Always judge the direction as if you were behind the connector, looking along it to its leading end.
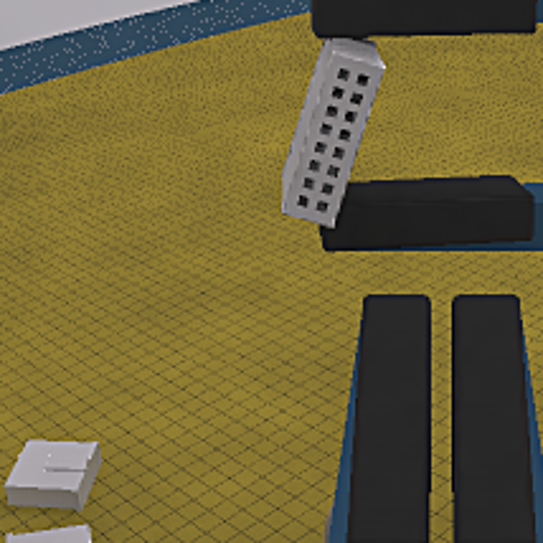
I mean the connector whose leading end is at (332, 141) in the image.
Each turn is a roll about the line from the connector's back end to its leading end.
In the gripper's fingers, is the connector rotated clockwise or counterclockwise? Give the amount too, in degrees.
counterclockwise, 19°
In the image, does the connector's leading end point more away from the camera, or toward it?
toward
